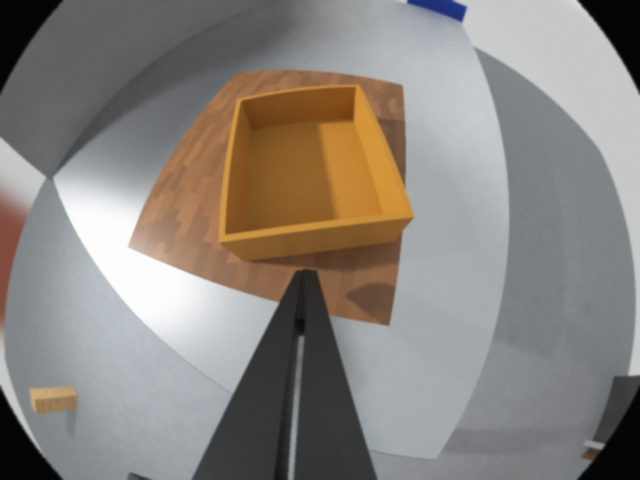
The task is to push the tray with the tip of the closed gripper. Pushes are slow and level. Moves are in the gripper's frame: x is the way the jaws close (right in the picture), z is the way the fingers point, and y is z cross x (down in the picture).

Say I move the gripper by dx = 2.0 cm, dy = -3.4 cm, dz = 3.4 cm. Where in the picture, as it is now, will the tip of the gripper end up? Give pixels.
(337, 205)

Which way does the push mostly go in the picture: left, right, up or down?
up

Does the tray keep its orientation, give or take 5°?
No
